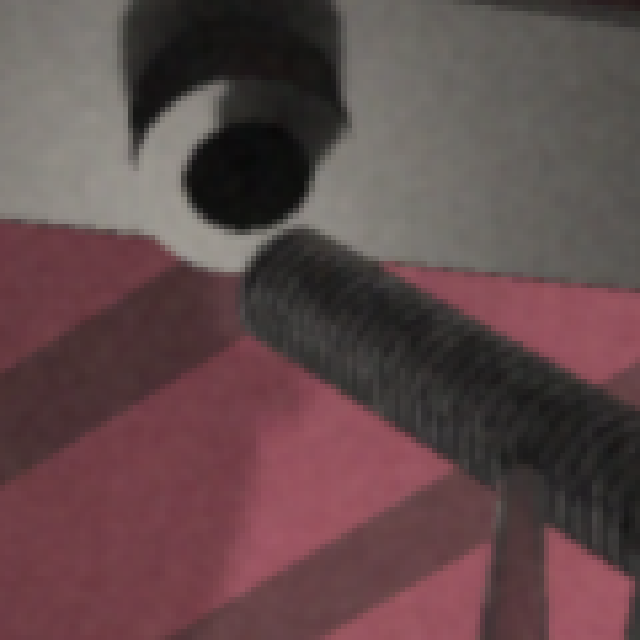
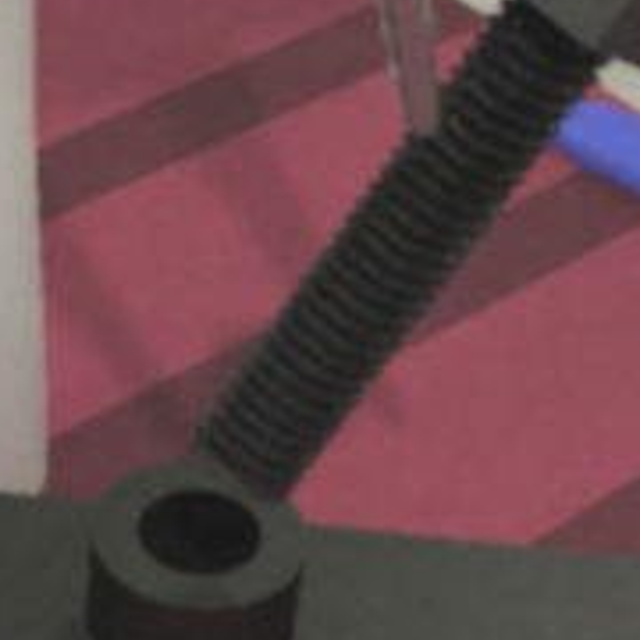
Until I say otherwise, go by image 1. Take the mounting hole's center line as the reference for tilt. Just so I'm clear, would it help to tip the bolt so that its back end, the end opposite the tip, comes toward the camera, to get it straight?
No
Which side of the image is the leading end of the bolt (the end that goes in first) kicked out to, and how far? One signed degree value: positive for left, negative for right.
30°
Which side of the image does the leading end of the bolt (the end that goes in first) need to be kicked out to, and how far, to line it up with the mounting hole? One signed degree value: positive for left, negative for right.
-30°
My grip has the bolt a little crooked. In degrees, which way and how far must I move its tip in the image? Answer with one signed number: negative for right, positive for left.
-30°
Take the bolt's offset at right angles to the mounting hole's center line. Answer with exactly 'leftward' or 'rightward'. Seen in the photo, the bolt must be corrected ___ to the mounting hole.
leftward
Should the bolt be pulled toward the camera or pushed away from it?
pulled
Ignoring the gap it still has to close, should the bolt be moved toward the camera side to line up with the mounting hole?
Yes
